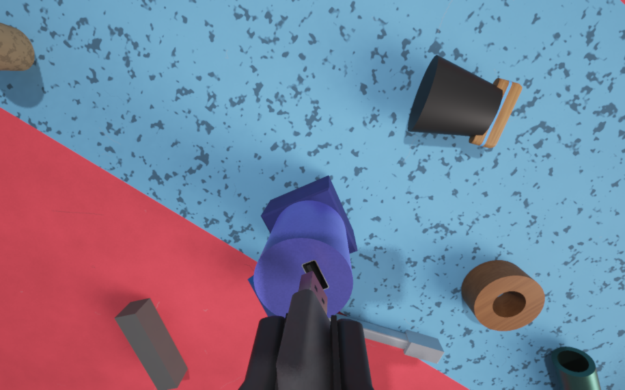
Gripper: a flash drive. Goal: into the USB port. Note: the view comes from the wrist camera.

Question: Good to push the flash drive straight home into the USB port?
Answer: Yes. It's lined up and straight, so slide it straight in.
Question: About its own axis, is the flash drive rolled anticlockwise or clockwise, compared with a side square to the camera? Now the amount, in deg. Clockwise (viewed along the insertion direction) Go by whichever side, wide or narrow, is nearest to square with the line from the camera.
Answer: Anticlockwise, 32°
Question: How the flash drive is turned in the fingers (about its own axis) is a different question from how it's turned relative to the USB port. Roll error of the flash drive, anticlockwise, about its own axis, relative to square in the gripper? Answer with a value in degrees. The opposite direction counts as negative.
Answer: 28
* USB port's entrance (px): (315, 276)
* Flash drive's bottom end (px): (314, 286)
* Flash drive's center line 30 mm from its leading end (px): (305, 362)
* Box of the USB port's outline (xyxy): [301, 260, 328, 291]
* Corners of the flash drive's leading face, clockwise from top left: (301, 274), (312, 270), (327, 297), (316, 301)
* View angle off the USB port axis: 35°
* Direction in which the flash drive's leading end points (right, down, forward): [0.07, -0.29, 0.95]
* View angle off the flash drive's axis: 36°
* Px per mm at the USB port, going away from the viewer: 2.3
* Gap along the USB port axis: 6.4 mm
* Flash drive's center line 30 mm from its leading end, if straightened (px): (309, 364)
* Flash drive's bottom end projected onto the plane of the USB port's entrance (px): (315, 275)
